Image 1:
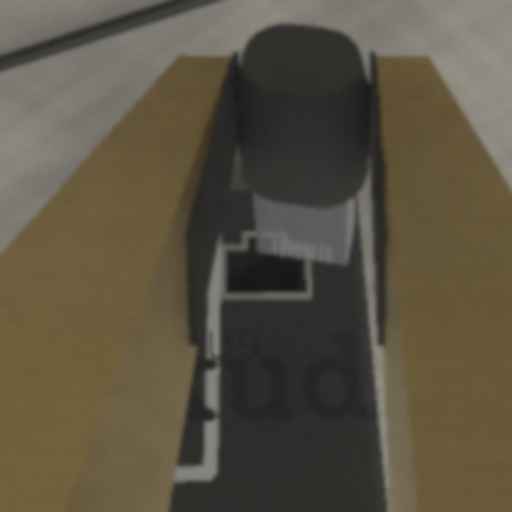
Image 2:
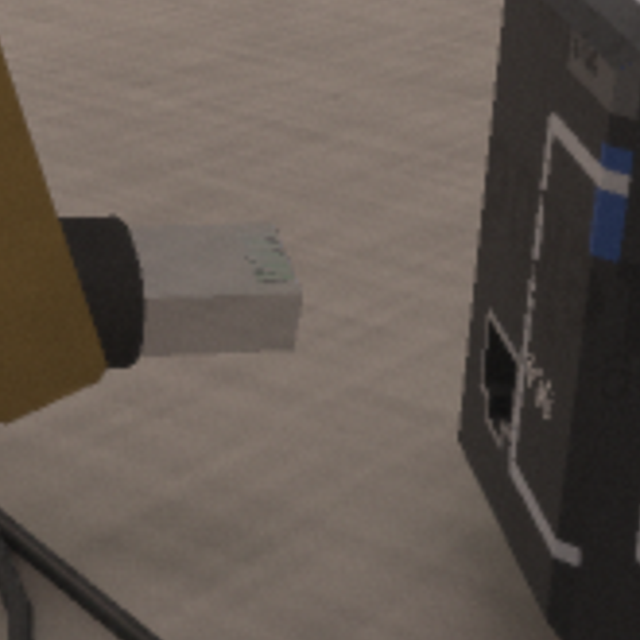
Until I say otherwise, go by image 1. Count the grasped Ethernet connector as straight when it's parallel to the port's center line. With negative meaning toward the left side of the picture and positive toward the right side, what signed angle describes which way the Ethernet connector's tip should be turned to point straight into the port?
-7°
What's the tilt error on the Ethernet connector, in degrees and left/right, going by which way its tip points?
7° right
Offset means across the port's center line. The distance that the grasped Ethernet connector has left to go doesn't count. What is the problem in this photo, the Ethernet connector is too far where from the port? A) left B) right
B
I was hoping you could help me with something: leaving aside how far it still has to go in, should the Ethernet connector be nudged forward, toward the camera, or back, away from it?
back
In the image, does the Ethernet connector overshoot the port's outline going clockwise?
Yes.
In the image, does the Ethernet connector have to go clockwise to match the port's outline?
No.
